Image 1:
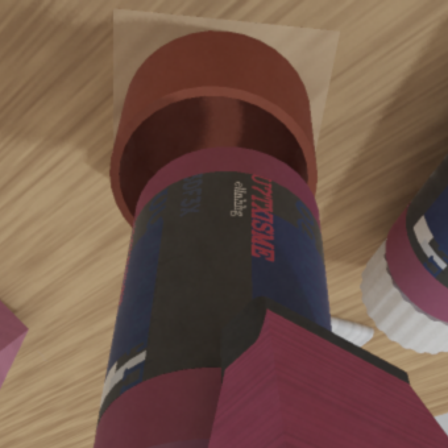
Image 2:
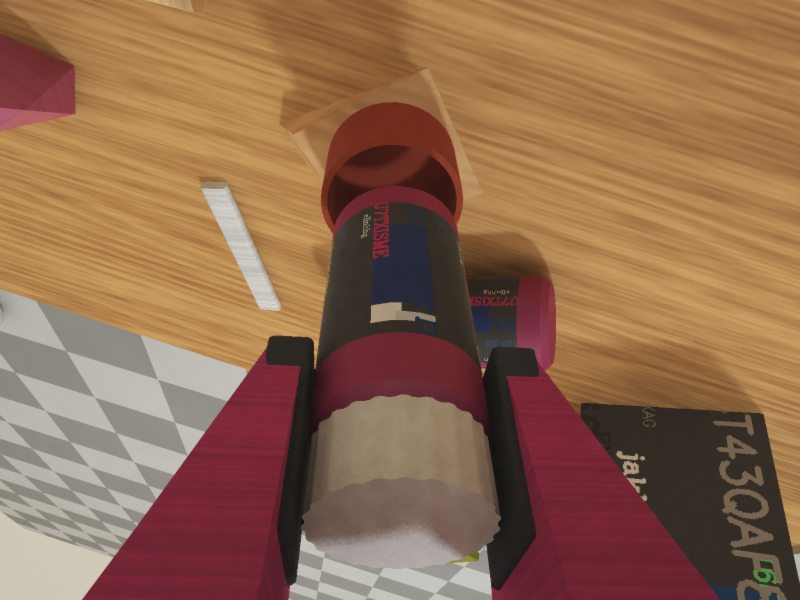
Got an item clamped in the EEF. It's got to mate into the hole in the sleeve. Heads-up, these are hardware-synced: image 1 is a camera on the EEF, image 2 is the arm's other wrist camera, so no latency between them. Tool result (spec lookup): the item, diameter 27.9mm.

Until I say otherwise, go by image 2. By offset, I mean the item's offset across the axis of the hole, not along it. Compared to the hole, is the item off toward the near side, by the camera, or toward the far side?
Toward the far side, 2 mm.
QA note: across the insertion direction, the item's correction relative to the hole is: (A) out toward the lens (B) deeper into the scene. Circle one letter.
A
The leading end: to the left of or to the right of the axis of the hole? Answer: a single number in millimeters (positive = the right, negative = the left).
+1
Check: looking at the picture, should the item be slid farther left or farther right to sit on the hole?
Farther left
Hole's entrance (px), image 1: (213, 182)
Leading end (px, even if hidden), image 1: (227, 219)
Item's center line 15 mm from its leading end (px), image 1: (225, 283)
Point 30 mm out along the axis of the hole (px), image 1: (205, 309)
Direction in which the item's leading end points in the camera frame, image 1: [0.04, -0.68, 0.73]
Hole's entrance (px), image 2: (392, 205)
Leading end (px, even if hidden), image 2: (395, 235)
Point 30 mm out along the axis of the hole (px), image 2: (393, 288)
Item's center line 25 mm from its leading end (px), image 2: (396, 312)
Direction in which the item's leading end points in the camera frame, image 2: [-0.01, -0.67, 0.74]
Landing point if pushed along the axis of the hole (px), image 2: (395, 213)
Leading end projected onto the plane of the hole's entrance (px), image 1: (228, 186)
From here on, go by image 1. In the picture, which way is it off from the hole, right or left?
right
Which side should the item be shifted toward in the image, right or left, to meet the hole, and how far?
Left, 2 mm
